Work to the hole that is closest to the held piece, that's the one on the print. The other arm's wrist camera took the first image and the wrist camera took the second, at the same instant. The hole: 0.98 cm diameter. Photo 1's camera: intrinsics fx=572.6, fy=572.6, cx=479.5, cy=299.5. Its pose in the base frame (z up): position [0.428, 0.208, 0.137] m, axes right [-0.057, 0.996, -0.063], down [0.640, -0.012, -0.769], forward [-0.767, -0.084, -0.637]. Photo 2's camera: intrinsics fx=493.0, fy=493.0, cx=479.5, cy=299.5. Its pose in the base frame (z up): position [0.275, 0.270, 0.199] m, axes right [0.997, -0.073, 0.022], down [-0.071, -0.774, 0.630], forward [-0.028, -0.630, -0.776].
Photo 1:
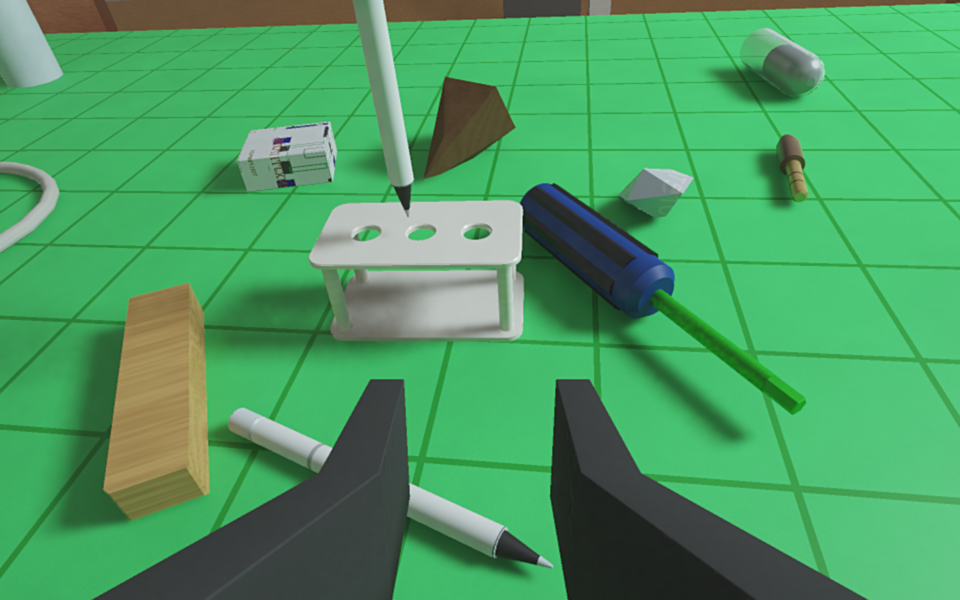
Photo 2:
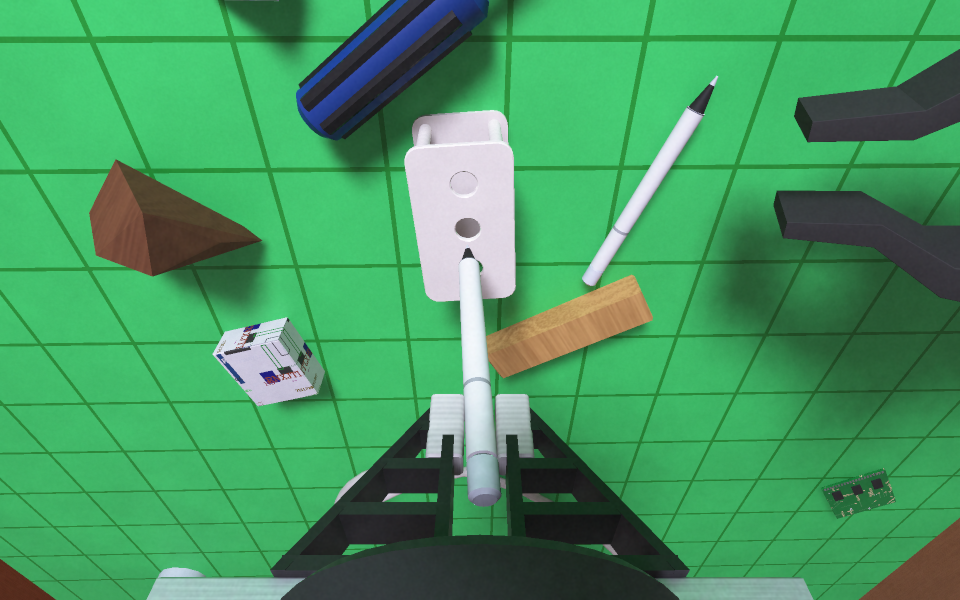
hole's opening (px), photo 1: [420, 231]
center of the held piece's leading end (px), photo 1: [408, 217]
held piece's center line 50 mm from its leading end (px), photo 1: [379, 63]
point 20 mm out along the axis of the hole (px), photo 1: [412, 178]
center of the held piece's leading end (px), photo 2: [467, 245]
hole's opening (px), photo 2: [467, 229]
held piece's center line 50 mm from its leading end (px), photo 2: [473, 336]
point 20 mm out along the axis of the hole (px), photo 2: [467, 259]
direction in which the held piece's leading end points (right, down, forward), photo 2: [-0.06, -0.64, 0.77]
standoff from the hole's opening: 5.7 mm
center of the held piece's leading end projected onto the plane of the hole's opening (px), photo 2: [467, 237]
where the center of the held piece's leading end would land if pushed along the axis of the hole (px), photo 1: [410, 231]

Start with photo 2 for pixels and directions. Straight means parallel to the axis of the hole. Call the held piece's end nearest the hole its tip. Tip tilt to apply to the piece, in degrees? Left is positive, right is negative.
-2°

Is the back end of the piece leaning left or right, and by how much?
Right, 2°

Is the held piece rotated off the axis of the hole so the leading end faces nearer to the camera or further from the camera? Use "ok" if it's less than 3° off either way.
ok

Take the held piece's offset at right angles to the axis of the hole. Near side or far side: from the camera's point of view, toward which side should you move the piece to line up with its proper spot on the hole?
Near side
